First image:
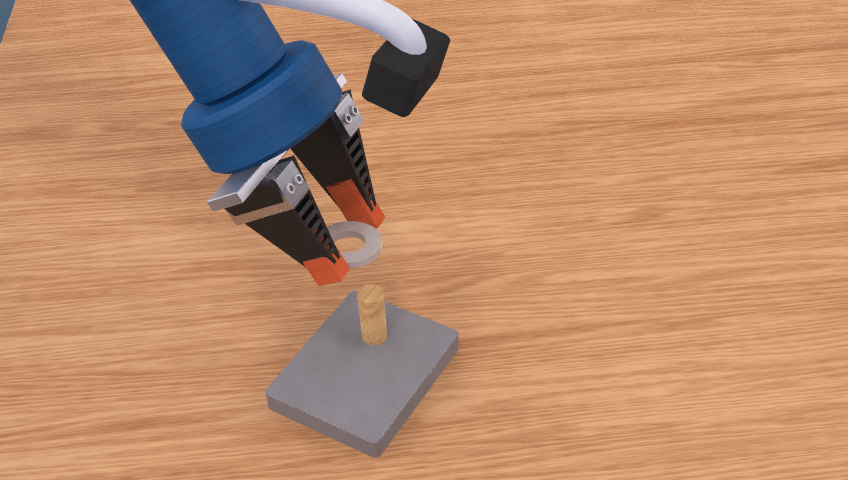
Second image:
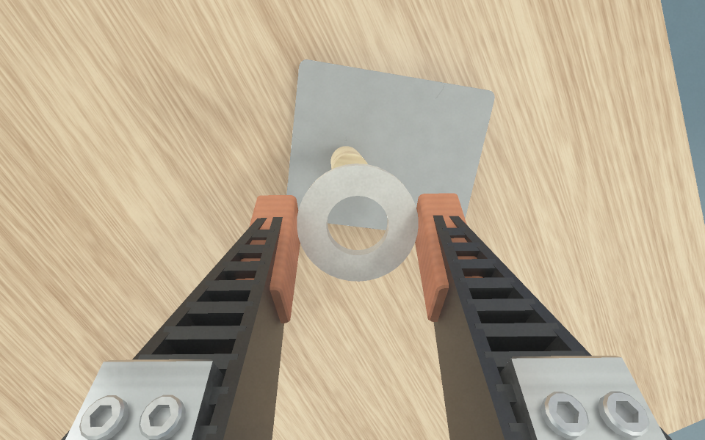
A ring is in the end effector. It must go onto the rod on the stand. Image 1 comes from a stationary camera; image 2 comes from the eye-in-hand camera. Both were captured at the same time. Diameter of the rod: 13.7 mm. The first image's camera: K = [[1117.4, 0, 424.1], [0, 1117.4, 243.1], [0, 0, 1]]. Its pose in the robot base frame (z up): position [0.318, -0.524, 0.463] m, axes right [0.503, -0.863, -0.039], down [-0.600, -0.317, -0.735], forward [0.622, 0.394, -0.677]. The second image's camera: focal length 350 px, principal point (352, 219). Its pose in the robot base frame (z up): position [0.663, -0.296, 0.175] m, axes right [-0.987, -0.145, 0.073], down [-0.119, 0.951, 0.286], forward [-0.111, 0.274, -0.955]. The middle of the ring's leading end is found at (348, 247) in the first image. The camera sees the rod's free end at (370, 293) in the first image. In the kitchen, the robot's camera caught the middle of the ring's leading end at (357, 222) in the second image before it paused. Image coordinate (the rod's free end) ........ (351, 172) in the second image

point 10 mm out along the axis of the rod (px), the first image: (368, 279)
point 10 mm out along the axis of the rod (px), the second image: (353, 177)
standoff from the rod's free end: 29.6 mm
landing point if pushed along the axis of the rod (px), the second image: (350, 198)
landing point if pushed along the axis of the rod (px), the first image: (353, 288)
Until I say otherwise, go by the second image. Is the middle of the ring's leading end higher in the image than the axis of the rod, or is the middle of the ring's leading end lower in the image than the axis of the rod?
lower
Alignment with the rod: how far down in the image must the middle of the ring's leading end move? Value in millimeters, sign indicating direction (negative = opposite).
-9.6
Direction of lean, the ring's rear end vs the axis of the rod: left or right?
left
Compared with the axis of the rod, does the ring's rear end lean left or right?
left
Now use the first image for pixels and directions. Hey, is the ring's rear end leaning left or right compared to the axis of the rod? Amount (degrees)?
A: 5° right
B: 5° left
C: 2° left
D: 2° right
D
